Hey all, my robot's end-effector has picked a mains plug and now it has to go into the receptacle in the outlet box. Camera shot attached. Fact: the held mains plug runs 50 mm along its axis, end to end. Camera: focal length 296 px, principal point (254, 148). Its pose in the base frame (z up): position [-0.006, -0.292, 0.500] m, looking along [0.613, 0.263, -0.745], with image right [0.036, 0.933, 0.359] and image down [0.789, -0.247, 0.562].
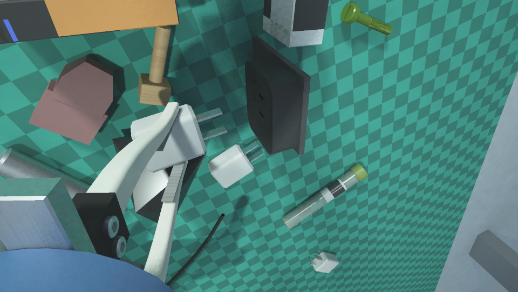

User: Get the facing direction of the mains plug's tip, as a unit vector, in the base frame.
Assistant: [-0.11, 0.99, -0.01]
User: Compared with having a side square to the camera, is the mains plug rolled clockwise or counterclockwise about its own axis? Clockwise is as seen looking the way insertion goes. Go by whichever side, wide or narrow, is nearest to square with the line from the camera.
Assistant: clockwise
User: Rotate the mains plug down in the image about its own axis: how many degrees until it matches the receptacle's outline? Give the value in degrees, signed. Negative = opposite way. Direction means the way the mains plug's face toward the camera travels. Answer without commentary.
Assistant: +3.4
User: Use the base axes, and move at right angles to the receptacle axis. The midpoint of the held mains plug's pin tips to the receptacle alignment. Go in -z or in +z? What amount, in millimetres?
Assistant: 6.6 mm -z
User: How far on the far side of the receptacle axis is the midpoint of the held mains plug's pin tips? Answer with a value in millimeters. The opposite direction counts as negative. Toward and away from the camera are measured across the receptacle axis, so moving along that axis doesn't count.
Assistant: -5.7
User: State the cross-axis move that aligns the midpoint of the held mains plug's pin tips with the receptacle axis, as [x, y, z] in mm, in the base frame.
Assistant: [0.2, 0.0, -6.6]
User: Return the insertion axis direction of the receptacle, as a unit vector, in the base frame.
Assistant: [0.00, 1.00, 0.00]
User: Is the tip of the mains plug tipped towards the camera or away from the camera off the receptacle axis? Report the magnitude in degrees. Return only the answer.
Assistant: 3.2 deg towards
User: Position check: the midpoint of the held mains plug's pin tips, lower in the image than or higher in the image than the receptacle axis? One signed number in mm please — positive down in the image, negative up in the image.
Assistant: +3.3
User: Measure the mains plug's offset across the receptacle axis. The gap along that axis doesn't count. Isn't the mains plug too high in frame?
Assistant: No
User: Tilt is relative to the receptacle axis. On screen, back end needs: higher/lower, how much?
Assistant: Higher, 5.7°
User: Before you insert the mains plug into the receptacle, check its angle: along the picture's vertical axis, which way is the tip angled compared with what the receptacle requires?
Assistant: Up
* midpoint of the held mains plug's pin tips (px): (224, 119)
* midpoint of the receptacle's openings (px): (261, 105)
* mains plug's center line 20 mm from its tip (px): (191, 130)
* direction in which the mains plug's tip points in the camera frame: [0.92, -0.34, 0.20]
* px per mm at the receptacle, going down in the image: 1.6
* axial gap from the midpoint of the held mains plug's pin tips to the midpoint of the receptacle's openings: 26.5 mm
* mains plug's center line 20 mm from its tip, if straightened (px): (190, 127)
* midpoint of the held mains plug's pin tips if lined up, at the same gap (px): (221, 114)
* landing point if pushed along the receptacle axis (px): (265, 110)
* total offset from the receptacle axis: 6.6 mm
